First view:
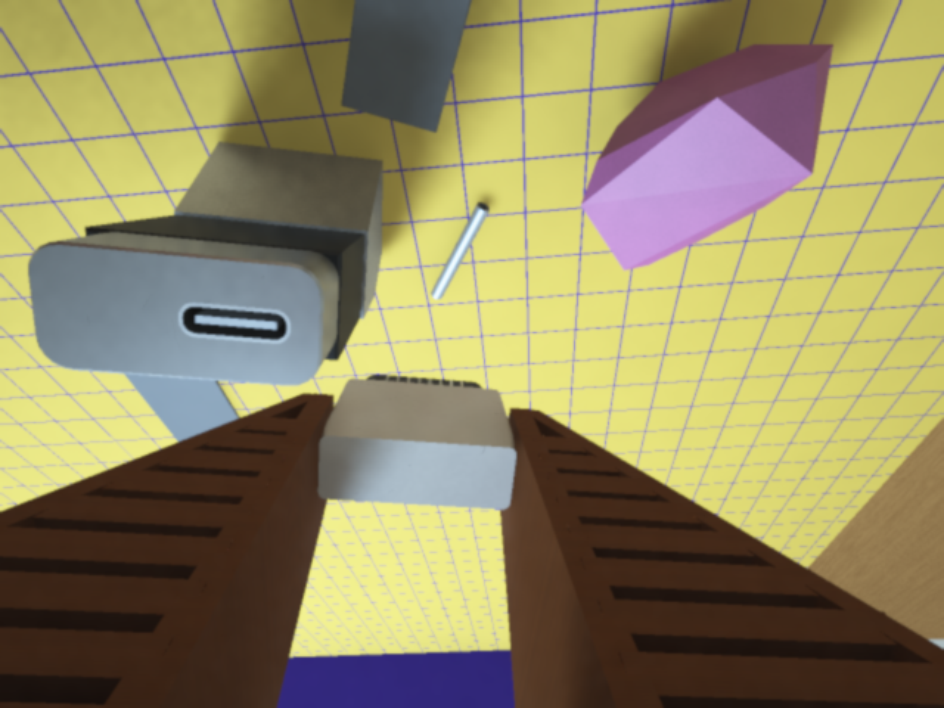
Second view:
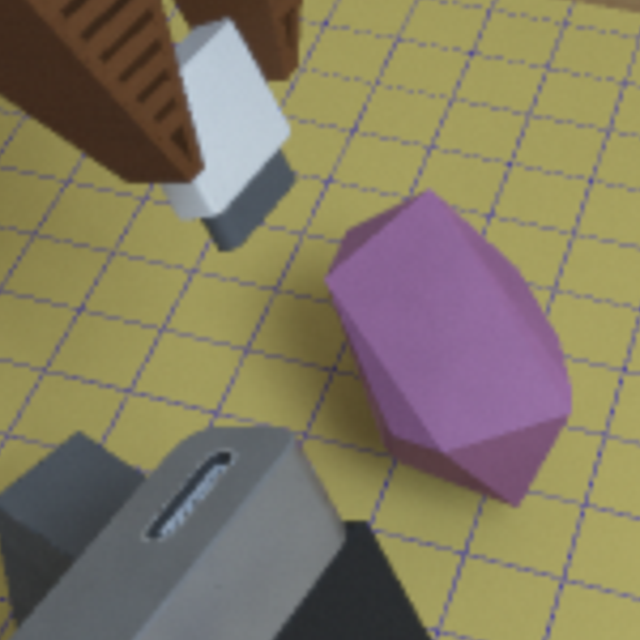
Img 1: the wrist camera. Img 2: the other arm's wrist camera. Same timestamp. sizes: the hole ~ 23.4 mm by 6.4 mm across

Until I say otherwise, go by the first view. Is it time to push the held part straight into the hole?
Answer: Not yet. Shift the held part 43.8 mm left and 7.0 mm up in the image. Then push it straight in.

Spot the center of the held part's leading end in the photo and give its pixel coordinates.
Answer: (423, 392)

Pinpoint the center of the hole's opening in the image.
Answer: (235, 323)

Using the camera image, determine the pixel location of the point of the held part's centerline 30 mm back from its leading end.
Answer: (417, 467)

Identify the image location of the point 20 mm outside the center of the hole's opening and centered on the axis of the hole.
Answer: (200, 348)

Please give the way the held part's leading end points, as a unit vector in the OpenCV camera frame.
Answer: [-0.05, -0.26, 0.96]

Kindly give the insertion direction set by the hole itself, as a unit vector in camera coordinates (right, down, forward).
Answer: [-0.07, -0.29, 0.96]

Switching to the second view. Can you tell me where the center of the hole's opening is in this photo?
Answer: (189, 494)

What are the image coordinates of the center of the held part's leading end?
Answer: (258, 214)

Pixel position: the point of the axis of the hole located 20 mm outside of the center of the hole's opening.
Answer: (136, 406)

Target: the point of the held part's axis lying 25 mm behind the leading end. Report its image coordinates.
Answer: (192, 97)

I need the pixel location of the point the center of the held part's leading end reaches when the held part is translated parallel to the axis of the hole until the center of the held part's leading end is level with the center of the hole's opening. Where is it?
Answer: (325, 341)

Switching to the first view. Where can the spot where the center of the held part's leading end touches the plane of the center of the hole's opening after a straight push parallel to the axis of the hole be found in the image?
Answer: (425, 348)
